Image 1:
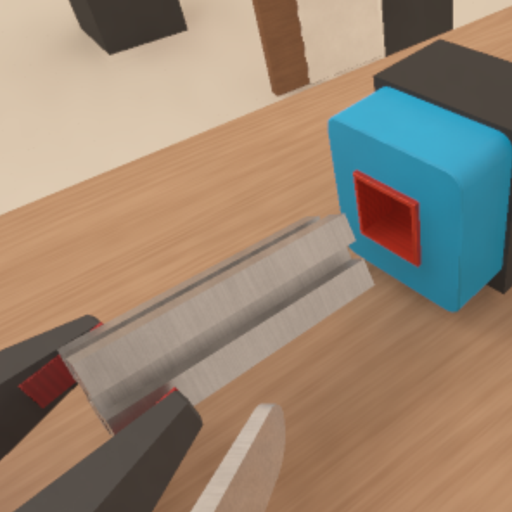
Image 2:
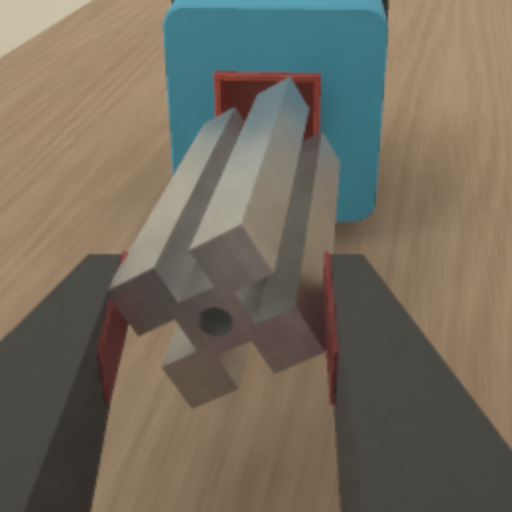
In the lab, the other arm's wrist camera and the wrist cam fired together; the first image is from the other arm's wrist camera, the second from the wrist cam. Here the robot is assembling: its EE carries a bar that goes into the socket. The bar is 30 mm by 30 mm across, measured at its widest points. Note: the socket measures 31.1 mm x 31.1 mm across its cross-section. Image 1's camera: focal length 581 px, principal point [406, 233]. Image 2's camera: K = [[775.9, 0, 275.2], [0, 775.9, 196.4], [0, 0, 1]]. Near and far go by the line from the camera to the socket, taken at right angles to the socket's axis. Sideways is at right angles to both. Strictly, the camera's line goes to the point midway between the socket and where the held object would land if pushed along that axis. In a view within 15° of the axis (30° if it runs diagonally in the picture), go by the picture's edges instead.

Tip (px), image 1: [338, 249]
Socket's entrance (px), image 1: [385, 220]
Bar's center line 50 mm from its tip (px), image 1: [228, 315]
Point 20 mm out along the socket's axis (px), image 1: [352, 245]
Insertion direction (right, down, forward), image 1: [0.66, -0.53, 0.53]
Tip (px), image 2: [272, 142]
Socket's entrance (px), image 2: [267, 124]
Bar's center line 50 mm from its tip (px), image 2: [249, 213]
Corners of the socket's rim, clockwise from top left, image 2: [220, 80], [314, 81], [312, 166], [222, 164]
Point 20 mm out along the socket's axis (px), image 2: [263, 149]
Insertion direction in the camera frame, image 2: [0.05, -0.48, 0.88]
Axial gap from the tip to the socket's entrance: 29.7 mm
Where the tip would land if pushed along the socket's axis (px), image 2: [276, 105]
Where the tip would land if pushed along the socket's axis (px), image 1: [389, 211]

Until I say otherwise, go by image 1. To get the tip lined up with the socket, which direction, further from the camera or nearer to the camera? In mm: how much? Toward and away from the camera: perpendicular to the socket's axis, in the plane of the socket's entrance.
Further, 7.4 mm

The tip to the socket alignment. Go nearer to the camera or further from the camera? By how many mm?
Further, 7.4 mm

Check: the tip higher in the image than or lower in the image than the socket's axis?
Higher

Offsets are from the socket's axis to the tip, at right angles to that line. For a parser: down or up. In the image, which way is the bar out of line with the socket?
up

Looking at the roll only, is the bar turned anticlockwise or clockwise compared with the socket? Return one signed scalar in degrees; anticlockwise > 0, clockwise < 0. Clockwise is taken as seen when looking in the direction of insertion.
31

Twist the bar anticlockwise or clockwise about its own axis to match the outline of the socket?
Clockwise

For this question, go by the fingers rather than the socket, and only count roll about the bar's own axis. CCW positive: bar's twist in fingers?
+31°

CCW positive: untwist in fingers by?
-31°
